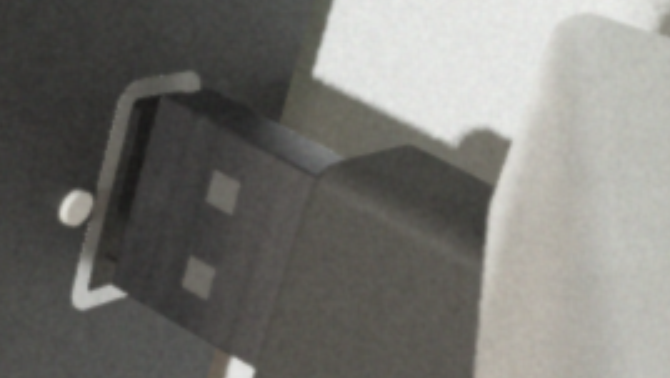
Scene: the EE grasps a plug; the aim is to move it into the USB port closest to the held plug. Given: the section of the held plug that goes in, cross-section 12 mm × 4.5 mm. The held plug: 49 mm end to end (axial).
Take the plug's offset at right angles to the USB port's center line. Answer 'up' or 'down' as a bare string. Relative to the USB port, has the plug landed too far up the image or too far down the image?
up
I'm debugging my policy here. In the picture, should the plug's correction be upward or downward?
Downward
